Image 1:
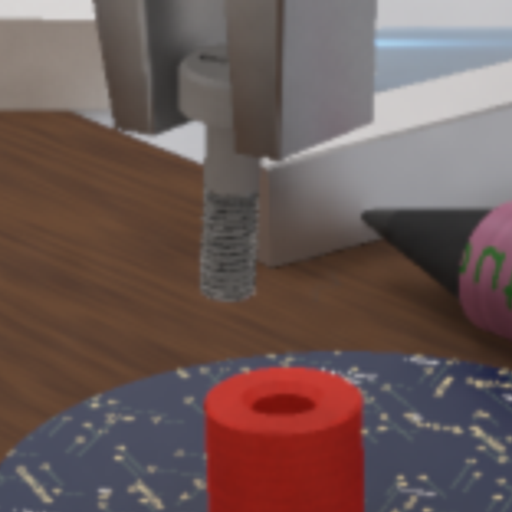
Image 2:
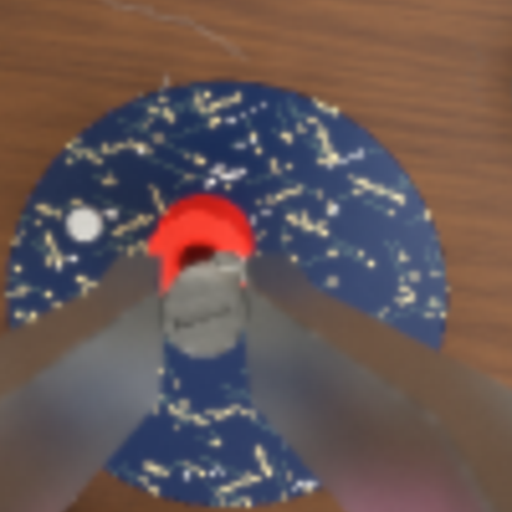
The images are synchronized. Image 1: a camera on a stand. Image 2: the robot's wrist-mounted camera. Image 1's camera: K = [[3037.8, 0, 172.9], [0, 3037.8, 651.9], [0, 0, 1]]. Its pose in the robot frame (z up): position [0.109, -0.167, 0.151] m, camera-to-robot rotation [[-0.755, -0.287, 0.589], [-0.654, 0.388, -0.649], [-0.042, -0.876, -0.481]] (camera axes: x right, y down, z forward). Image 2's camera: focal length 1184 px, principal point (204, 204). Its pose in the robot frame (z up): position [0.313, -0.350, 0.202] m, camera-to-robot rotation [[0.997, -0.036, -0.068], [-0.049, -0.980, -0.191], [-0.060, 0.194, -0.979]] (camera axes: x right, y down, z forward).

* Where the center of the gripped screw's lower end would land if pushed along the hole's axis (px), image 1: (231, 392)
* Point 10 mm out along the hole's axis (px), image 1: (280, 310)
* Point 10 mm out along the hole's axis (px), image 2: (194, 281)
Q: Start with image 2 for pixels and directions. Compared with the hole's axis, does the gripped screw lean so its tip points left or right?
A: Right
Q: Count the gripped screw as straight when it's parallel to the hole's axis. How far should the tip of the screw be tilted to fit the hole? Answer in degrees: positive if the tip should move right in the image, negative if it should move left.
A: -6°
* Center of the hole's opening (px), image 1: (283, 397)
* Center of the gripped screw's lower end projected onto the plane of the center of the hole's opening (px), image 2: (231, 250)
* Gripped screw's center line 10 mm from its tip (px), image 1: (230, 203)
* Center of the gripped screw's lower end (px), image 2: (228, 268)
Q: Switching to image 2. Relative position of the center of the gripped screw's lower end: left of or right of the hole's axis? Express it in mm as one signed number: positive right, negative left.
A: 5.2
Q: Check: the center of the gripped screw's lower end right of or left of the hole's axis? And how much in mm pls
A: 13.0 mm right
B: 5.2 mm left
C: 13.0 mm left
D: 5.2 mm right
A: D
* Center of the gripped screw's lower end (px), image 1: (227, 290)
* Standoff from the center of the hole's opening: 11.8 mm
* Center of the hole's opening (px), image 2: (198, 265)
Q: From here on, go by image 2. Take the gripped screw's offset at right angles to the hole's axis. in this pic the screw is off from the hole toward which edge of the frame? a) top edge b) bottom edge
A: a
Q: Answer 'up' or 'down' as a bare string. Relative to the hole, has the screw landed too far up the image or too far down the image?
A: up
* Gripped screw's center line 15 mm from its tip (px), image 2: (213, 294)
